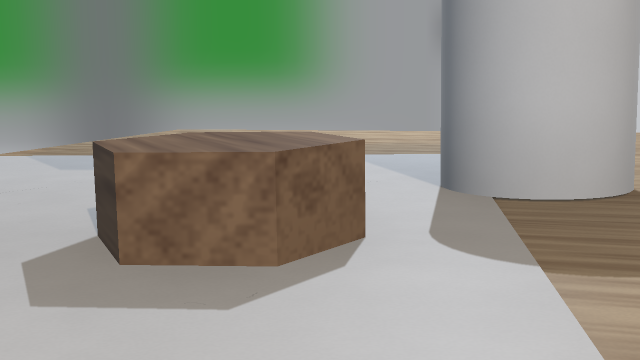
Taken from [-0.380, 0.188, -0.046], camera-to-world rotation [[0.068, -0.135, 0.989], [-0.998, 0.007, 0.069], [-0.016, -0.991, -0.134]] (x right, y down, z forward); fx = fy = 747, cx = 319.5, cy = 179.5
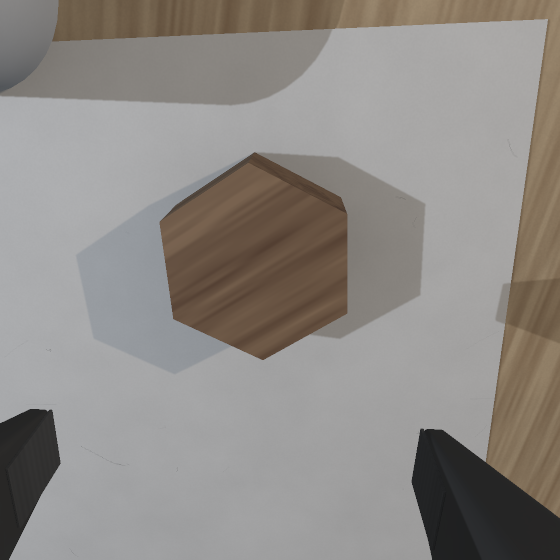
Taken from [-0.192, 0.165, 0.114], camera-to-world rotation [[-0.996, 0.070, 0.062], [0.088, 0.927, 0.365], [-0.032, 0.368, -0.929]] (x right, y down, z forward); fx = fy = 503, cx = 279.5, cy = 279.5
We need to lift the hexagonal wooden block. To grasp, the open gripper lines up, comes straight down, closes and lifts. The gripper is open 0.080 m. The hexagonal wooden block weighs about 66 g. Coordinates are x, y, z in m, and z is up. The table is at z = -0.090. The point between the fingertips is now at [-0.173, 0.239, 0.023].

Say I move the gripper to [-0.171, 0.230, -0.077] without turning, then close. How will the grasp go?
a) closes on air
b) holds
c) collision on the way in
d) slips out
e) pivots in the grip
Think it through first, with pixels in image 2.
Open fingertips: [157, 253] and [356, 262]
Their height above the table: 0.013 m
Way in: clear.
The fingers overlap it by 0.015 m from their tips.
Width at the pads: 0.068 m
Once gripped, the pads press on it about 5° from head-on.
Weight: about 66 g
Center of mass: [258, 257], 0.001 m horizontally from the middle of where it's gripped
The pads can hold that.
Answer: b

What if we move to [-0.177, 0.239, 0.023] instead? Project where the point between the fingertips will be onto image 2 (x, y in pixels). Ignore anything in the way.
[251, 445]
